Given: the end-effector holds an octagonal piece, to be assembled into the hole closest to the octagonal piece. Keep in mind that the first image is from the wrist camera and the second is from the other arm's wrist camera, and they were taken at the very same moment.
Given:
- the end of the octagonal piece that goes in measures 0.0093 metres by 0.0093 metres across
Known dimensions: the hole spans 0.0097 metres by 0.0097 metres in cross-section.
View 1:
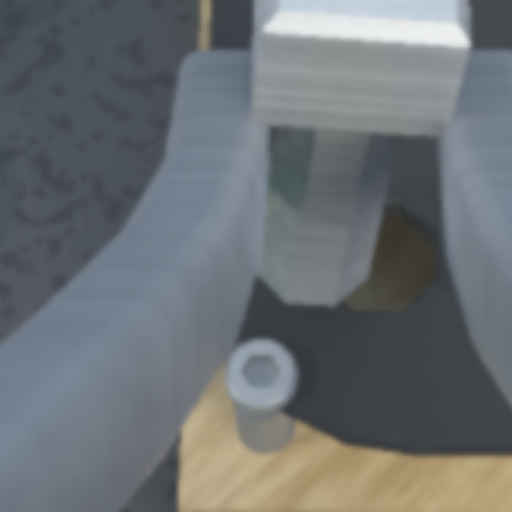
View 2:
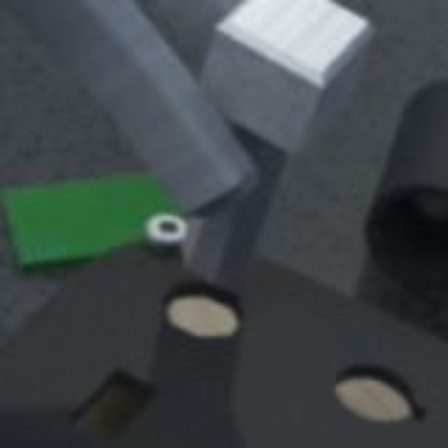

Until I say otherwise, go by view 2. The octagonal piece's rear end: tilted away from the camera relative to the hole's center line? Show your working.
If it were straight, the octagonal piece would be seen about 53° from end-on
It's seen about 44° from end-on
Its rear end leans 53 - 44 = 9° towards the camera, so its tip points away from the camera
So: no

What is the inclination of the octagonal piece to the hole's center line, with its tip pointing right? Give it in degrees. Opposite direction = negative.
-5

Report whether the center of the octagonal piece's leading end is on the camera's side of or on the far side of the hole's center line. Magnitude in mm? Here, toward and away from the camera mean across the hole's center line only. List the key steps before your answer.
View 2: tip at (216, 258), hole at (204, 308)
View 1: tip at (310, 257), hole at (378, 255)
Let g be the gap along the axis, d the offset away from view 2's camera, and s the offset to the right in view 2
s ≈ 0.1 mm
In view 2 it looks 6.6 mm out along the axis: 0.78 g + 0.63 d = 6.6
In view 1 it looks -5.6 mm across the axis (right is positive): -0.93 d - 0.36 s = -5.6
Solving: g = 3.6 mm, d = 6.0 mm
So: 6.0 mm to the far side

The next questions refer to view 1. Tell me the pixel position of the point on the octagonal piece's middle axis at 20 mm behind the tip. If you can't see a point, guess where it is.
(336, 119)

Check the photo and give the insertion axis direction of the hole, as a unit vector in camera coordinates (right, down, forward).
[0.01, 0.55, 0.83]

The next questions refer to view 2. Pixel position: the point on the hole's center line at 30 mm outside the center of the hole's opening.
(247, 115)

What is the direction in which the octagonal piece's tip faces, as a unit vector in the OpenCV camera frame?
[-0.20, 0.74, 0.64]

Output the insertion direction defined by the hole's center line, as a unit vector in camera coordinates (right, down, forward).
[-0.15, 0.84, 0.51]

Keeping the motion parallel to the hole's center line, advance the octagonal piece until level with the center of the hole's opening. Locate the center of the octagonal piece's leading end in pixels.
(211, 280)

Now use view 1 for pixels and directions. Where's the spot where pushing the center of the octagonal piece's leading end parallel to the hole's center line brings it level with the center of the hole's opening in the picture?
(311, 275)
